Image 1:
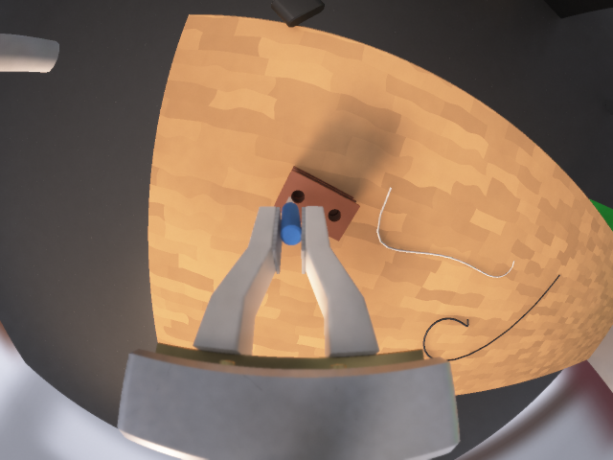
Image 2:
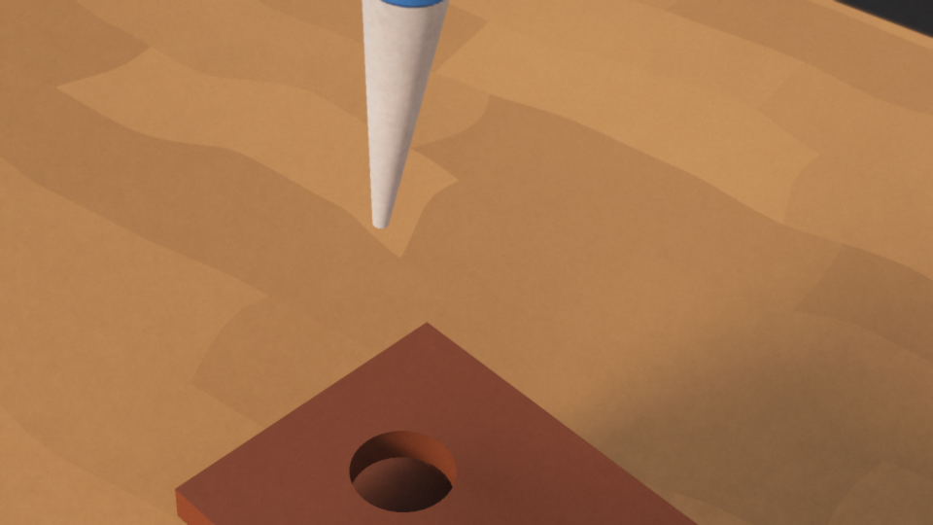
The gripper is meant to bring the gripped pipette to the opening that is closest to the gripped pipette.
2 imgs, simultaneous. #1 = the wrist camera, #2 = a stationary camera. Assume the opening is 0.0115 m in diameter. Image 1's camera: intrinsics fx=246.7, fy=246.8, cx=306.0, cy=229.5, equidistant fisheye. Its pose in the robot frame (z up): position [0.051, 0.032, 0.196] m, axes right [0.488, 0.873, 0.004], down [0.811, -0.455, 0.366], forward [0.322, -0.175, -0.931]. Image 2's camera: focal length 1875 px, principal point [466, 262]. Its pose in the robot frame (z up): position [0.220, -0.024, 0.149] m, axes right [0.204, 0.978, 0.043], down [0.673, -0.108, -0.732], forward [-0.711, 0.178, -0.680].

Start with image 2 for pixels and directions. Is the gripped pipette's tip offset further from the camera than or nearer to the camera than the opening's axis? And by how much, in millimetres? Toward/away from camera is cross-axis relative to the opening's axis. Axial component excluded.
Further, 8 mm
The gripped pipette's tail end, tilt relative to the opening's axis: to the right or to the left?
Right
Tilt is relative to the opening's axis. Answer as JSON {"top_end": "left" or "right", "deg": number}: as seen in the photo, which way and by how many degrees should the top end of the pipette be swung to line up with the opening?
{"top_end": "left", "deg": 3.9}
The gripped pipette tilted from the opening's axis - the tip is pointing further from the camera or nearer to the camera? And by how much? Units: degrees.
Further, 1.4°
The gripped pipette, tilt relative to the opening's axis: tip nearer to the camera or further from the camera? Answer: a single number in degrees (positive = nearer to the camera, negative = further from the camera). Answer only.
-1.4
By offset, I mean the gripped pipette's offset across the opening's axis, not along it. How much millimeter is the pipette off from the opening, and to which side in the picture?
3 mm to the left
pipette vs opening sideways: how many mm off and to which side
3 mm, left
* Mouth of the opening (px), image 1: [297, 196]
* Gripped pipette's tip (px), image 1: [289, 197]
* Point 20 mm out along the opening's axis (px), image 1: [297, 203]
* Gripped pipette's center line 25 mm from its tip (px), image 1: [290, 207]
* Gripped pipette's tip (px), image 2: [380, 223]
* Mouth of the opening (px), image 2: [402, 470]
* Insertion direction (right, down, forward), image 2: [-0.04, 0.73, 0.68]
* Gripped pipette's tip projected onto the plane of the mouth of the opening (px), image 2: [377, 418]
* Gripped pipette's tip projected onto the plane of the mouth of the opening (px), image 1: [291, 189]
